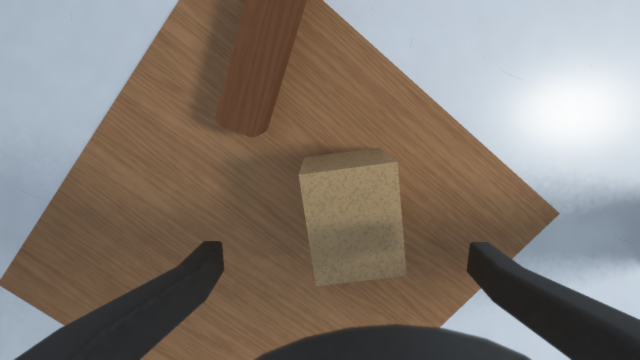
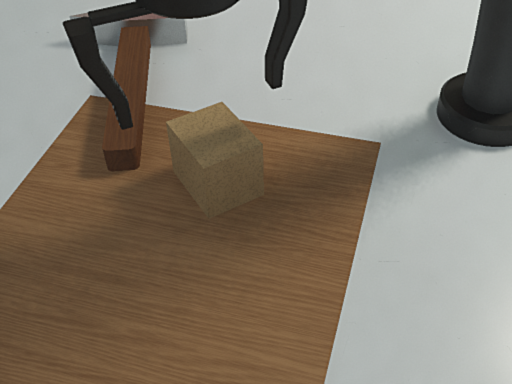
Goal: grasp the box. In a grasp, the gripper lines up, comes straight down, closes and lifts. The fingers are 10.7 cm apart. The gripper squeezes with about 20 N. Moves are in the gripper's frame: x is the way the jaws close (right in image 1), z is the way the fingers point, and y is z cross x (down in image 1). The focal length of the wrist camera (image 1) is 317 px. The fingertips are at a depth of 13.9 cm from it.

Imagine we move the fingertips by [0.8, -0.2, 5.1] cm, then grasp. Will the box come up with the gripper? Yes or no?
Yes

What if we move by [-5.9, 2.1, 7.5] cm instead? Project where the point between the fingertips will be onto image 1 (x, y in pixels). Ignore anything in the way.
[251, 233]

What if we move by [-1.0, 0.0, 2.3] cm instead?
[322, 235]

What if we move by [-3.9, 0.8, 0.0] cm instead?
[256, 274]

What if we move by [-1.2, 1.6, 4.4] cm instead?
[319, 246]

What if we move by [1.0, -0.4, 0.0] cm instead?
[368, 248]

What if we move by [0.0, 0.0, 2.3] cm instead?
[342, 236]

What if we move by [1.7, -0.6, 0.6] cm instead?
[381, 239]
